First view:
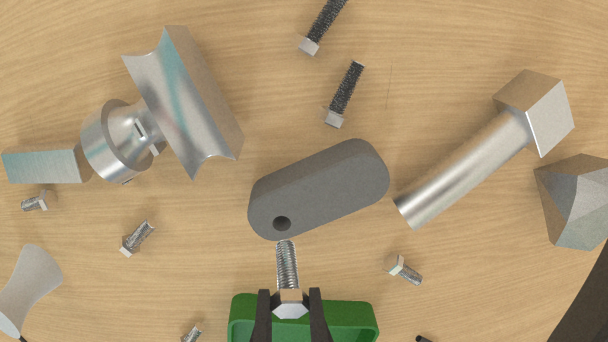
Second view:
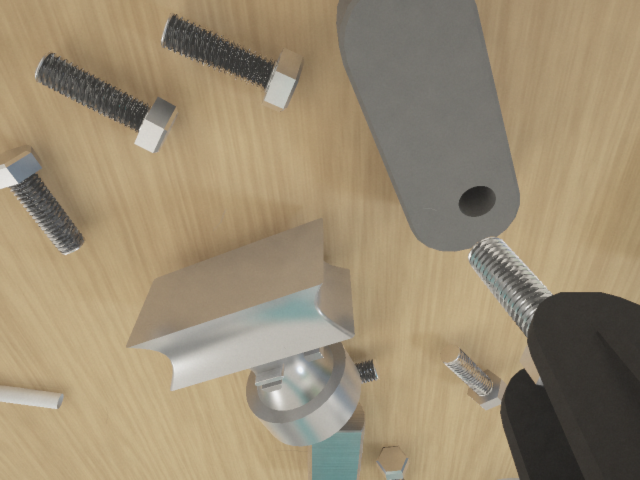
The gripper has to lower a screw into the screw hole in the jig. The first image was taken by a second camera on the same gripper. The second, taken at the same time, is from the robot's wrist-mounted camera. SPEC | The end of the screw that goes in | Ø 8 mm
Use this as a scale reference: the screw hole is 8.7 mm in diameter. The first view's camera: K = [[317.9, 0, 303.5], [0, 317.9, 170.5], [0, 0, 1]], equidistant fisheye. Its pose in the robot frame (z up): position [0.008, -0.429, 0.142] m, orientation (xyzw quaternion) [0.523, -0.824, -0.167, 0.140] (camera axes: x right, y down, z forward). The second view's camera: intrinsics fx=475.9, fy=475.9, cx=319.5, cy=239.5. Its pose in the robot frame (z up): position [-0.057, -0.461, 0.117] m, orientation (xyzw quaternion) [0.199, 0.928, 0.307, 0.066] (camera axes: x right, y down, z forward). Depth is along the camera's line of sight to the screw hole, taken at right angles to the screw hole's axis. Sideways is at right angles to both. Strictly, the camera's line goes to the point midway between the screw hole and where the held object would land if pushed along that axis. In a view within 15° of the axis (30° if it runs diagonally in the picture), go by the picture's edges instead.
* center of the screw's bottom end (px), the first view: [285, 245]
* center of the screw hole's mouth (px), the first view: [281, 223]
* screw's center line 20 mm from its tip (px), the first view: [288, 287]
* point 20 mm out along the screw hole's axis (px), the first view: [281, 251]
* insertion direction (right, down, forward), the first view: [-0.06, -0.42, 0.91]
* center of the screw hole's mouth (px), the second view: [477, 201]
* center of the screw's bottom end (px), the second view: [485, 252]
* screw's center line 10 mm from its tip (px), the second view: [512, 283]
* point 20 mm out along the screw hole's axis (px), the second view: [503, 253]
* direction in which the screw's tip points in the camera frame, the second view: [-0.20, -0.55, 0.81]
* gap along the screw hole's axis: 21.6 mm
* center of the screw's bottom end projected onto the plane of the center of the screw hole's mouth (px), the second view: [460, 195]
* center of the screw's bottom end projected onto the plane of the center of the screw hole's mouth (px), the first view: [285, 215]

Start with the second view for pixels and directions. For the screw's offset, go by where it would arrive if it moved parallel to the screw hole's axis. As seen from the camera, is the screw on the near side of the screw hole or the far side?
near

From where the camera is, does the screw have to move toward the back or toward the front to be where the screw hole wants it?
back

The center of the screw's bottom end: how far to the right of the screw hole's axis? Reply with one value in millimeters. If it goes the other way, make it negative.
-2.9

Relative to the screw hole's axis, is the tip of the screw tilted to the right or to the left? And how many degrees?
11 degrees left

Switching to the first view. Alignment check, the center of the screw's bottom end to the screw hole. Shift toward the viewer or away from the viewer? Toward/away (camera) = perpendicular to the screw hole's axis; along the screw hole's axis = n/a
away

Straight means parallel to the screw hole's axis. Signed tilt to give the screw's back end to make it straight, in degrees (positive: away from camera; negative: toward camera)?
-12°

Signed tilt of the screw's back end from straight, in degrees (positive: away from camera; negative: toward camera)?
+12°
